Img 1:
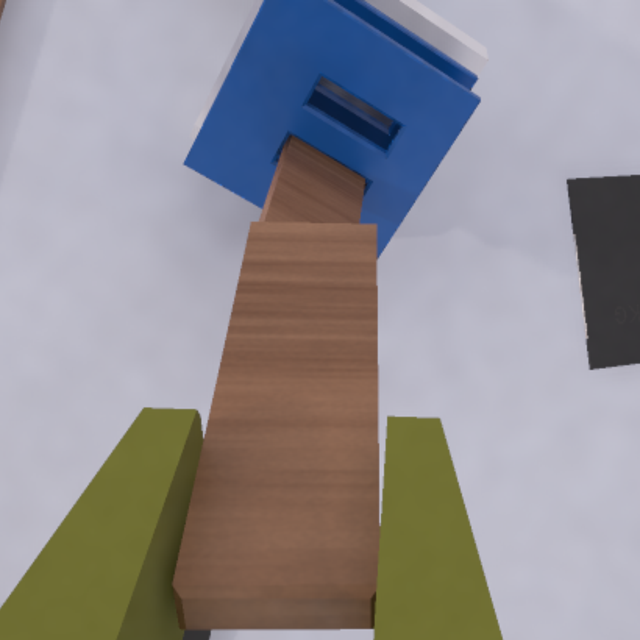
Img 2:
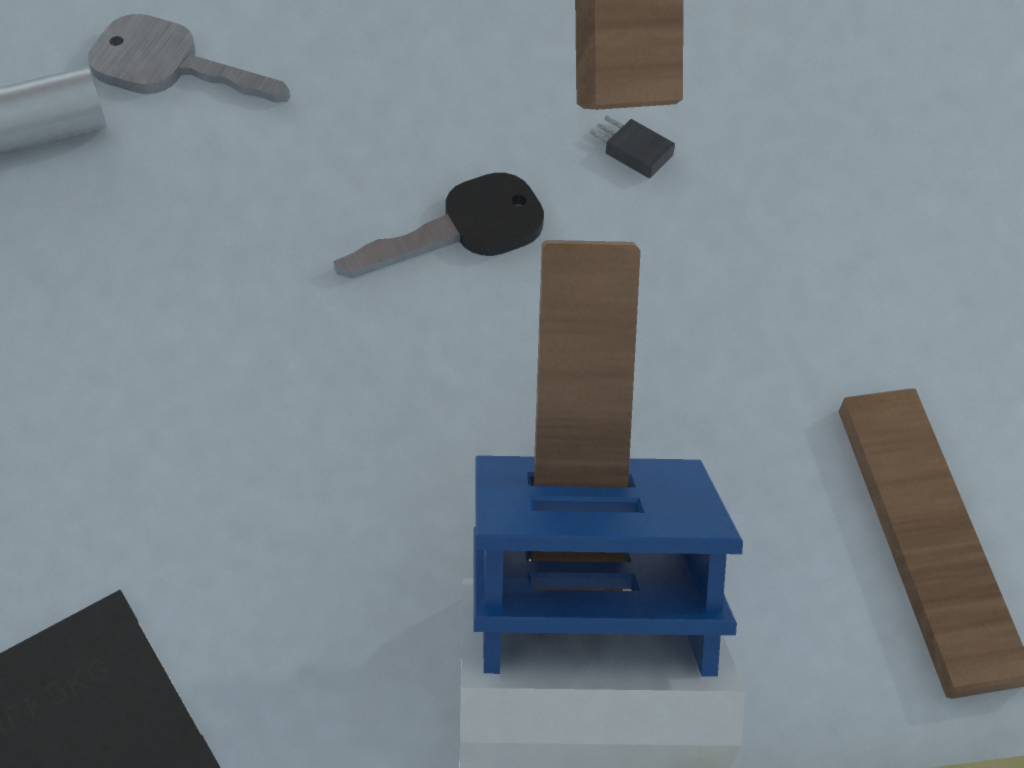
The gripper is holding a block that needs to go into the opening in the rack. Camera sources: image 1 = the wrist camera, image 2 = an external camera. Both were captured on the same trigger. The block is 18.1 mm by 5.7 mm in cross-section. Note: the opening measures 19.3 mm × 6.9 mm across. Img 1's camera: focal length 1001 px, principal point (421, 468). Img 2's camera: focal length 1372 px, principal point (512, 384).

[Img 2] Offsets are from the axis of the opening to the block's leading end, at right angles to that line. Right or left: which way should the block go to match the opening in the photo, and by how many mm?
Left, 4.4 mm
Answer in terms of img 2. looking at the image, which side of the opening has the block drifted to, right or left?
right
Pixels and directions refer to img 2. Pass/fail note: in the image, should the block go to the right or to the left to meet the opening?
To the left
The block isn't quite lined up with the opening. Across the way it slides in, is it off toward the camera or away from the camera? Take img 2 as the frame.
toward
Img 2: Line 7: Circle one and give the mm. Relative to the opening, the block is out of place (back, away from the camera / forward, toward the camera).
Forward, toward the camera, 3.7 mm
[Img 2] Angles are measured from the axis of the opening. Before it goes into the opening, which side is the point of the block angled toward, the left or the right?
It's angled toward the right.
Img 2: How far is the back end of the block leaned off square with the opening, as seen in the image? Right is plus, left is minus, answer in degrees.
-3°
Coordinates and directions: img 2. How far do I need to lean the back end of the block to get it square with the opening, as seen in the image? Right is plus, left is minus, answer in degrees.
3°
